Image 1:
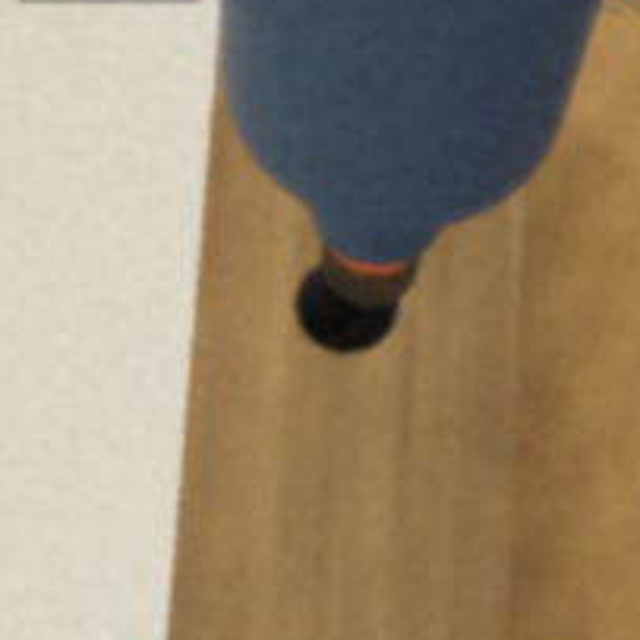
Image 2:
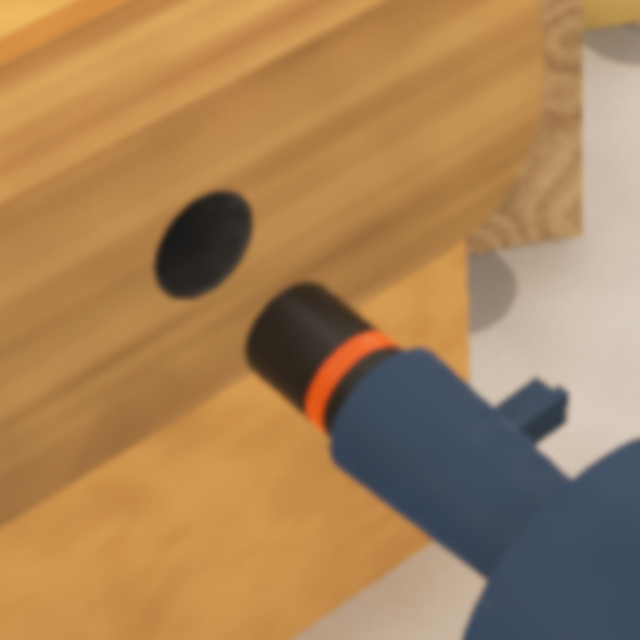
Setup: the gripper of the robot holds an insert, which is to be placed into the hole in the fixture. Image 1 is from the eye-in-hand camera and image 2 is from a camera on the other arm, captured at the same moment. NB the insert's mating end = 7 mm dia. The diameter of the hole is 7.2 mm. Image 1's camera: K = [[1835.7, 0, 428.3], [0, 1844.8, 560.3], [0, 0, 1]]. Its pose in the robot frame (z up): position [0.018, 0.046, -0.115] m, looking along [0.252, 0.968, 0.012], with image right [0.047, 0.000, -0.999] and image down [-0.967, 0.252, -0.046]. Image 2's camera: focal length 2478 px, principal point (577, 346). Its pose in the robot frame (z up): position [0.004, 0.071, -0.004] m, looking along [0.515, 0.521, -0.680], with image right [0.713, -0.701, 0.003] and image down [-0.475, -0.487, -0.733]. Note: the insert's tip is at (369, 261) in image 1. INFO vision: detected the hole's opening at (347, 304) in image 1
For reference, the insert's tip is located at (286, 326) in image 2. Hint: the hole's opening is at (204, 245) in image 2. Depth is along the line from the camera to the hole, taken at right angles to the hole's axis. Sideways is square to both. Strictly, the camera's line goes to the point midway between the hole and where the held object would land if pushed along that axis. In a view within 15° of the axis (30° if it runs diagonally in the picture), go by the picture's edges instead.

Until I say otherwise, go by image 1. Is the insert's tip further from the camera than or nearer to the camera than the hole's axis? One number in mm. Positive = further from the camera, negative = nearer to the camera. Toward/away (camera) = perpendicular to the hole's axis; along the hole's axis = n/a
-0.2
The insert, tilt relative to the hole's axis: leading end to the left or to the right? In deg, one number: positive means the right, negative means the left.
-5
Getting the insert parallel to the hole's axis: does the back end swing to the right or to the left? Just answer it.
Left
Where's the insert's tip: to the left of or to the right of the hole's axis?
Right
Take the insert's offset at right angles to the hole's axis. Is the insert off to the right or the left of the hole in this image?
The right
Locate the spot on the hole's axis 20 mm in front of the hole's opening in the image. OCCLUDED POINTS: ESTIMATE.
(333, 182)
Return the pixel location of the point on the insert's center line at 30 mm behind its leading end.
(401, 34)
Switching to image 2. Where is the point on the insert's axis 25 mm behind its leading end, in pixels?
(567, 561)
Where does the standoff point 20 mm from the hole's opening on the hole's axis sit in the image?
(414, 402)
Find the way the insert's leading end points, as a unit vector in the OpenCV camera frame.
[-0.70, -0.55, 0.46]
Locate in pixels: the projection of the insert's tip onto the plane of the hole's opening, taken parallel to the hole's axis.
(208, 267)
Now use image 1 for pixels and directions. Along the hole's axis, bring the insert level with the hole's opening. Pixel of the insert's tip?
(372, 304)
